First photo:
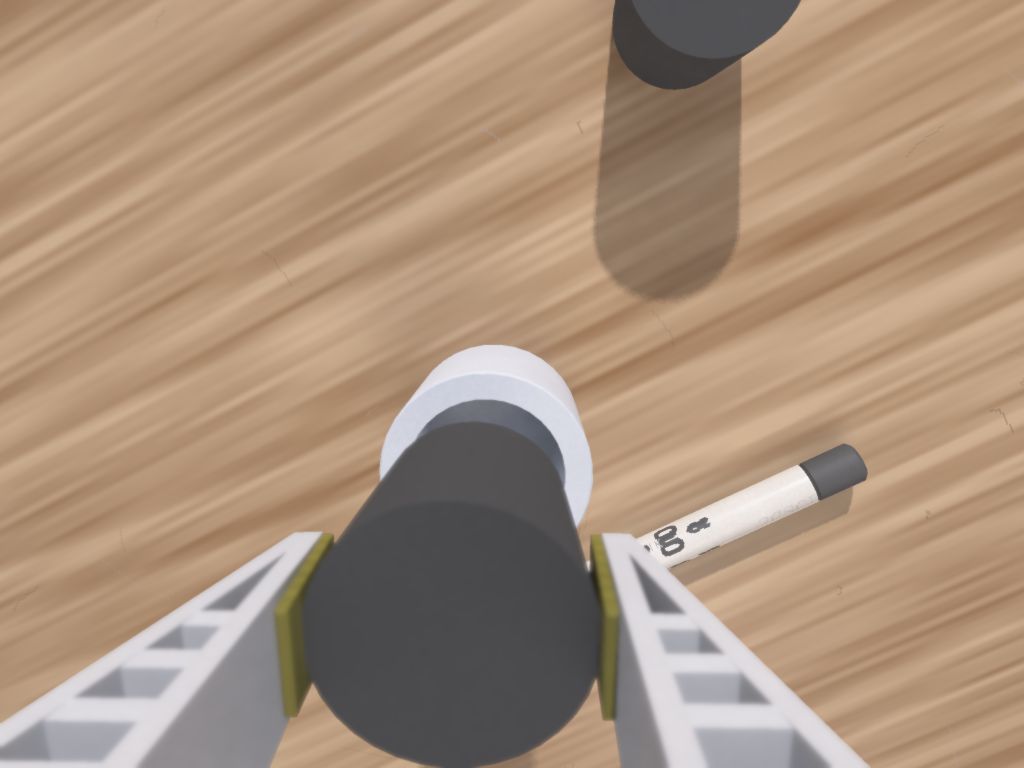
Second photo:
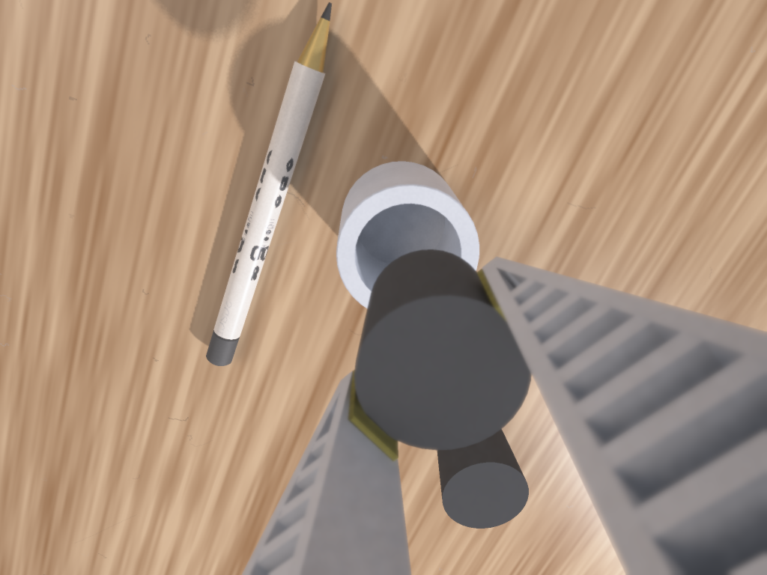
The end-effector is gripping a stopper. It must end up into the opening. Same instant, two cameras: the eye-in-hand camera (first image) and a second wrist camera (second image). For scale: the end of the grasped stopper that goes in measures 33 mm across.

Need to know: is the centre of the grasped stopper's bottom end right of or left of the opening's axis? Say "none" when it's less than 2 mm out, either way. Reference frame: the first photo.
none
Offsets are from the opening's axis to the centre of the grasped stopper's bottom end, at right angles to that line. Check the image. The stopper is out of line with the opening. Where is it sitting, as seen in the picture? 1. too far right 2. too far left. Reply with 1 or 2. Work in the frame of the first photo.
2
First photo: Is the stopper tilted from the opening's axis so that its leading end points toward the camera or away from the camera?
Toward
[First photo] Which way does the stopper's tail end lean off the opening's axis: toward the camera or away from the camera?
Away
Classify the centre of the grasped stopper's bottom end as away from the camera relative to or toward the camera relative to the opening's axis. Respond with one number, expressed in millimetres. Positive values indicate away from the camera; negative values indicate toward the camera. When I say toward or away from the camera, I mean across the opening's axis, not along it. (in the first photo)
-4.3
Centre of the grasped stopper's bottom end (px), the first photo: [474, 510]
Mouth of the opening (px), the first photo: [485, 477]
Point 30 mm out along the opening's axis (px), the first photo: [475, 535]
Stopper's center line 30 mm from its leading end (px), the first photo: [456, 610]
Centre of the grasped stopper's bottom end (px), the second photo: [428, 305]
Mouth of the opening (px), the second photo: [408, 255]
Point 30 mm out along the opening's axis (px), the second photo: [416, 294]
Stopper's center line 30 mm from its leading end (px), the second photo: [439, 361]
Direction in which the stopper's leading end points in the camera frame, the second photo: [0.00, -0.36, 0.93]
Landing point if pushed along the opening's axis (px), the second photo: [417, 265]
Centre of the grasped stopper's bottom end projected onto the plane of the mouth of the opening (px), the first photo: [484, 457]
